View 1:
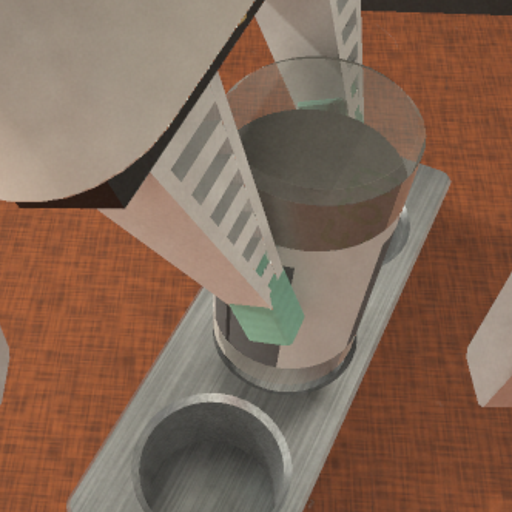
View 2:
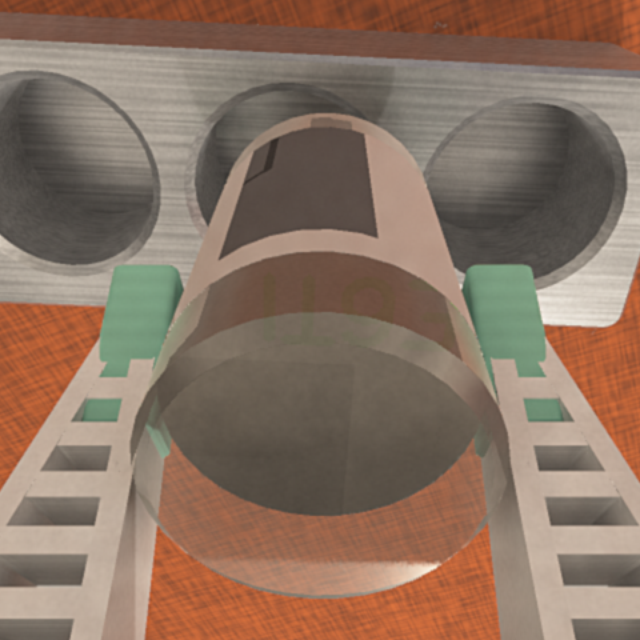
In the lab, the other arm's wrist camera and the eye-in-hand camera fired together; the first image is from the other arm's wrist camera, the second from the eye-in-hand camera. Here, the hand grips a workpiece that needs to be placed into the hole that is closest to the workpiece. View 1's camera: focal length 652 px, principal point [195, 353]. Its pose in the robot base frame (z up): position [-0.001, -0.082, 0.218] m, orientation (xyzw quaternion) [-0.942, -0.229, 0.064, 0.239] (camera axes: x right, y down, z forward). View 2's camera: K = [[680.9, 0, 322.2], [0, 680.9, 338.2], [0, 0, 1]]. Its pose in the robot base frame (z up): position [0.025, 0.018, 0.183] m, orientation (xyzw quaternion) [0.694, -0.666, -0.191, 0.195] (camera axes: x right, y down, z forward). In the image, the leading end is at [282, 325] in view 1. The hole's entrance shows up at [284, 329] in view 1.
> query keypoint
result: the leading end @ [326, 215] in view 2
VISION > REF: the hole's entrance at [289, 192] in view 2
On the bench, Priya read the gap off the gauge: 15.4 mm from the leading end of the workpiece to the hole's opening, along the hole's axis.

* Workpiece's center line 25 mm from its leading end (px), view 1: [292, 273]
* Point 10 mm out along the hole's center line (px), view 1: [288, 312]
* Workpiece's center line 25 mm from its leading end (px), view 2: [324, 272]
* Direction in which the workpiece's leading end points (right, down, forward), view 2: [0.01, -0.54, 0.84]
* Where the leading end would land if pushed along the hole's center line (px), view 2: [326, 188]
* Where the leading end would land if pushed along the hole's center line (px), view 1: [277, 350]
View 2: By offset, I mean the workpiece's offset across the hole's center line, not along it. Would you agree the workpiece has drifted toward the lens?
Yes
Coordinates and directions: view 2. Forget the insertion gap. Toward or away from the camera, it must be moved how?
Away from the camera
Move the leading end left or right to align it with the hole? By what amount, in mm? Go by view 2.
7.9 mm left
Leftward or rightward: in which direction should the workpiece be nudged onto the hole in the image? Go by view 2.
Leftward
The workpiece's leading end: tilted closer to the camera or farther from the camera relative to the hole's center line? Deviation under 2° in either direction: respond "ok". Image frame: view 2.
ok
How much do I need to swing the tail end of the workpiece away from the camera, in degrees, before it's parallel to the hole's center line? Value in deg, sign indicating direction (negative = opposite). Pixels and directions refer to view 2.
-1
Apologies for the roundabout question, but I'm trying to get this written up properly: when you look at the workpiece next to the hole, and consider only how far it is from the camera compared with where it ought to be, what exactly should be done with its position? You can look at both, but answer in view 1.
Move it farther from the camera
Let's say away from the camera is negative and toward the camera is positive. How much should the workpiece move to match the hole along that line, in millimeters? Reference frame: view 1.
-8.0 mm
